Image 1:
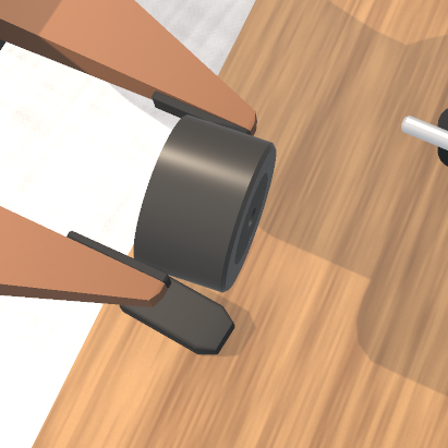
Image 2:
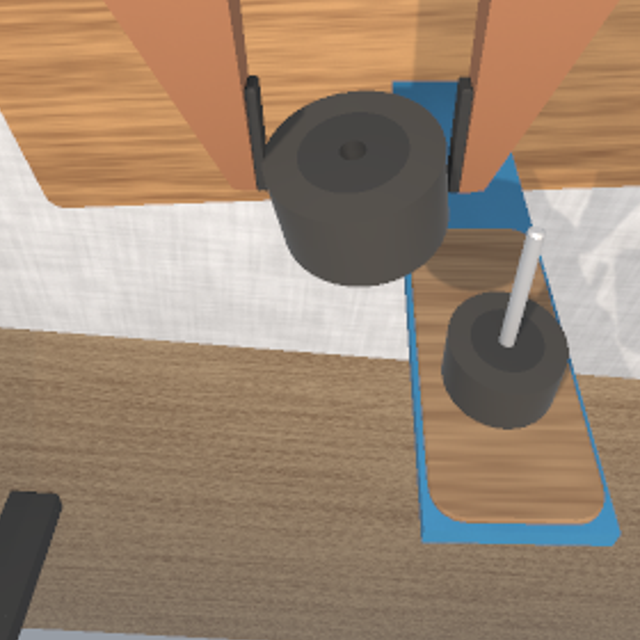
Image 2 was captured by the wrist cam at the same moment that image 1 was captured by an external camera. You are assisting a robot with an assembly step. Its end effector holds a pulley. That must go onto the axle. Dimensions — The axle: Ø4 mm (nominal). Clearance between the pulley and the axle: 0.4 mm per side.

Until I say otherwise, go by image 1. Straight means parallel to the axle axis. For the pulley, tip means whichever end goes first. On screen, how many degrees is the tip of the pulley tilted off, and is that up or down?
5°, up
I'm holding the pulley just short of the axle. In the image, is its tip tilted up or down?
Up
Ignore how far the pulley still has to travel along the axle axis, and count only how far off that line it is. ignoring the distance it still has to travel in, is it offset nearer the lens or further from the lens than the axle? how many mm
nearer the lens, 26.7 mm
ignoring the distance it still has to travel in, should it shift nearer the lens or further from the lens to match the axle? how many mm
further from the lens, 26.7 mm
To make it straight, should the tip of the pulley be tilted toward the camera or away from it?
The tip should be tilted 8° toward the camera.
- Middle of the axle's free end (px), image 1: (403, 122)
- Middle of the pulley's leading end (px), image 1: (251, 218)
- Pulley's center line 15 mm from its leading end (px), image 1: (181, 195)
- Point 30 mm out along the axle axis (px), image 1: (282, 73)
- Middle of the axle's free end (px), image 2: (537, 230)
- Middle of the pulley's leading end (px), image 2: (365, 218)
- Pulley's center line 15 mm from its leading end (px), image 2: (355, 165)
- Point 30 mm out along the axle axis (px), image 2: (566, 123)
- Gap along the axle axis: 1.67 cm
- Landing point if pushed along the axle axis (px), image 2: (364, 273)
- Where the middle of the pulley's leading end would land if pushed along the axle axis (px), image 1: (326, 251)
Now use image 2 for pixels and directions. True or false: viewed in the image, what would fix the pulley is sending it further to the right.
True
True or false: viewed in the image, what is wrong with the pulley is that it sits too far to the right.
False
